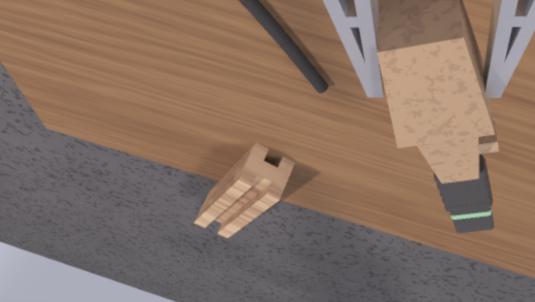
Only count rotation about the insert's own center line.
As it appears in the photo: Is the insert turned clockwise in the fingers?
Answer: no
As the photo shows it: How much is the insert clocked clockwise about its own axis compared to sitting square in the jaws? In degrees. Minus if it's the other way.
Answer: -4
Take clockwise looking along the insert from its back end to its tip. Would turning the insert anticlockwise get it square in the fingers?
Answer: no
